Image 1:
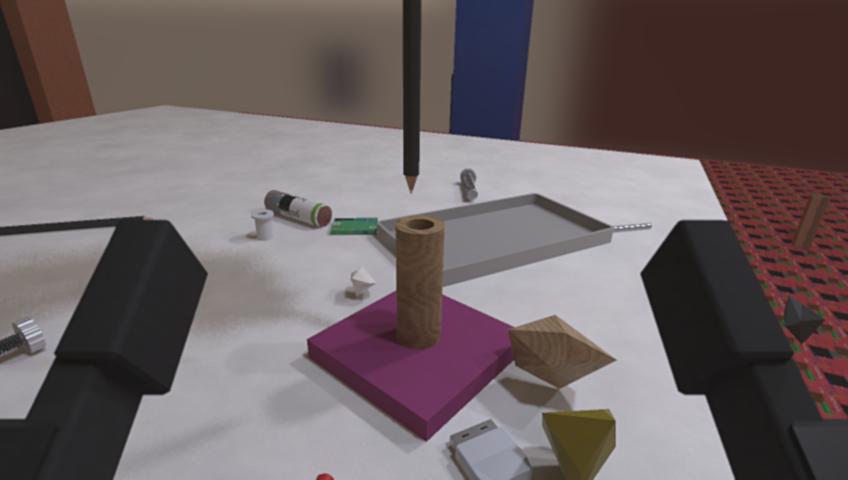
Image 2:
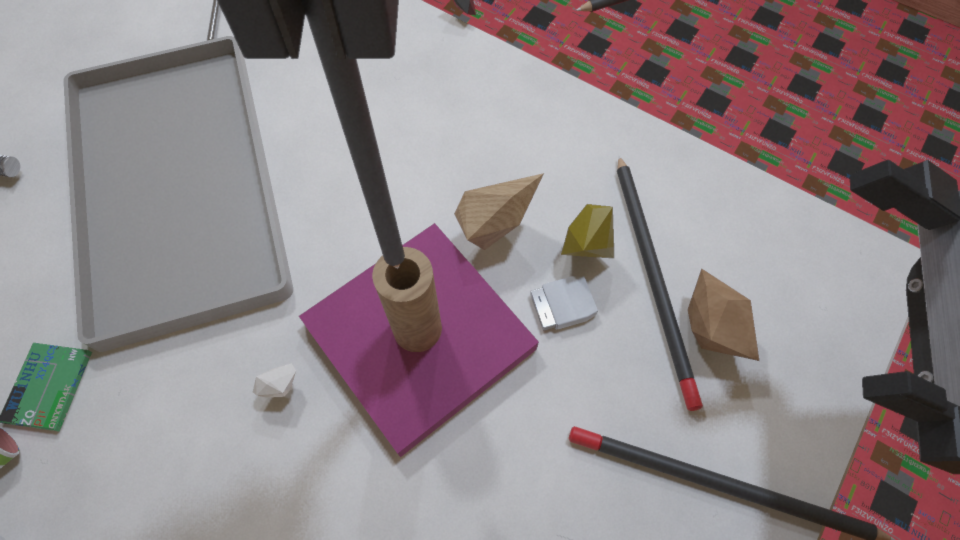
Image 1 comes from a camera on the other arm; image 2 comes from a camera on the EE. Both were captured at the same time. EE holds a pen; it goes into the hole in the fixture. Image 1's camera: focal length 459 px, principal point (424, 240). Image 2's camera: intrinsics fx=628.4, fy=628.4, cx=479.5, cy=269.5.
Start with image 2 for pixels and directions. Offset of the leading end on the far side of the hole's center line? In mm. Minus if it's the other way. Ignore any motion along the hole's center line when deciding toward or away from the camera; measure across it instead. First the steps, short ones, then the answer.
Image 2: leading end at (397, 267), hole at (402, 273)
Image 1: leading end at (411, 193), hole at (420, 224)
Let g be the gap along the axis, d the offset away from image 2's camera, and s the offset to the right in image 2
s ≈ -1.3 mm
In image 2 it looks 2.8 mm out along the axis: 0.43 g + 0.9 d + 0.01 s = 2.8
In image 1 it looks 14.1 mm out along the axis: 0.92 g + 0.18 d - 0.34 s = 14.1
Solving: g = 15.7 mm, d = -4.4 mm
=> -4.4
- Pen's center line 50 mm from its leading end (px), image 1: (411, 81)
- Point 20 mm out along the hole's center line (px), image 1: (420, 184)
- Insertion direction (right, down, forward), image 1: [-0.02, 0.91, 0.42]
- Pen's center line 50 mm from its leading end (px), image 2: (377, 197)
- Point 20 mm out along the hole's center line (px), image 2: (396, 251)
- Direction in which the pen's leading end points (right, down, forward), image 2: [0.00, 0.42, 0.91]
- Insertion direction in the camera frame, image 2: [0.00, 0.42, 0.91]
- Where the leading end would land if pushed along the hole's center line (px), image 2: (402, 284)
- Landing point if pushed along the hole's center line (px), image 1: (411, 224)
